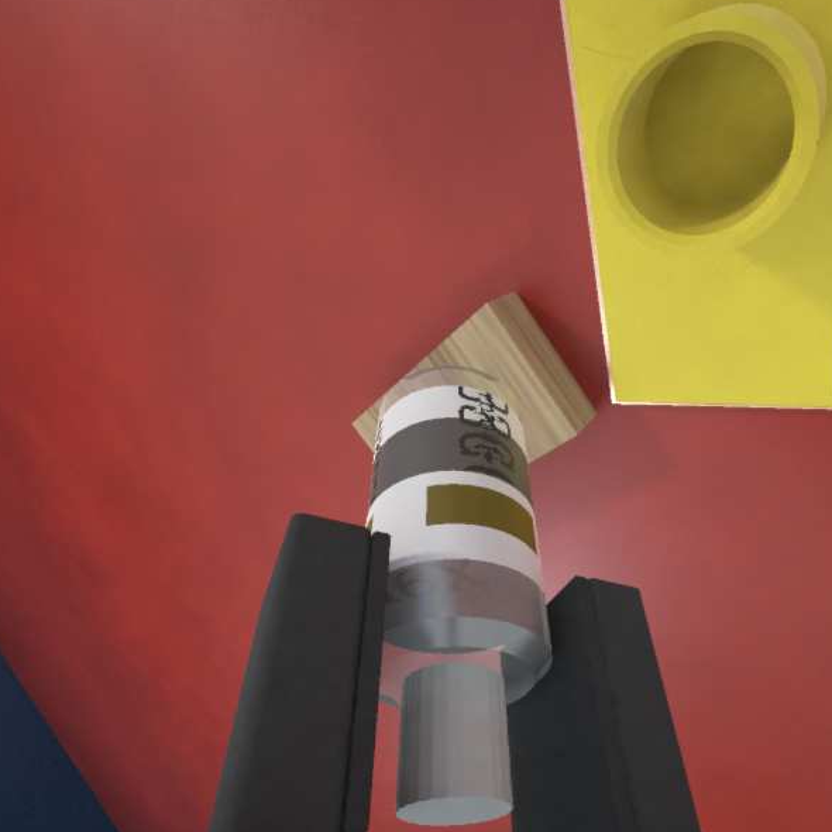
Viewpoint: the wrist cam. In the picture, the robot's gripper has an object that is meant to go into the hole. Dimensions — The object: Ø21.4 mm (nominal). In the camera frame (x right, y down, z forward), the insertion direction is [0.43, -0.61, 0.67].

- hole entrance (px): [698, 149]
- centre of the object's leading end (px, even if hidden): [450, 414]
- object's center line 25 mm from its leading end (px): [452, 547]
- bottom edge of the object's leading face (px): [453, 454]
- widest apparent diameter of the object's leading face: 113 px
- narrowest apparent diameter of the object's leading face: 85 px
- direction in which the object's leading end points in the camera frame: [-0.06, -0.75, 0.66]
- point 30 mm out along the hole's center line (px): [645, 210]

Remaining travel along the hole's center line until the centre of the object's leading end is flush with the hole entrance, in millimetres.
Hard to tell from nearly end-on: roughly 33 to 44 mm. A side view would settle it.
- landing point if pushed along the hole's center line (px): [537, 318]
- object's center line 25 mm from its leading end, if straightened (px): [354, 520]

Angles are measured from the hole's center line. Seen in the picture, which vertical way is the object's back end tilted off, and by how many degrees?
Down, 6°

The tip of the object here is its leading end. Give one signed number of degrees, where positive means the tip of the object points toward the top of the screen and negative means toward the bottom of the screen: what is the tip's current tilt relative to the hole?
6

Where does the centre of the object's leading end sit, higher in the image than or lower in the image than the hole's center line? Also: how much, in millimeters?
31 mm lower

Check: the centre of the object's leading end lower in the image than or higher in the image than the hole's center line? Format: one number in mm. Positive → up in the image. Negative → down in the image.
-31

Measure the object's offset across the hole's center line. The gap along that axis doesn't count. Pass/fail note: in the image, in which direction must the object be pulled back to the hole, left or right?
Right

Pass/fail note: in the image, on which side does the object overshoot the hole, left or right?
Left
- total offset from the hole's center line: 39 mm
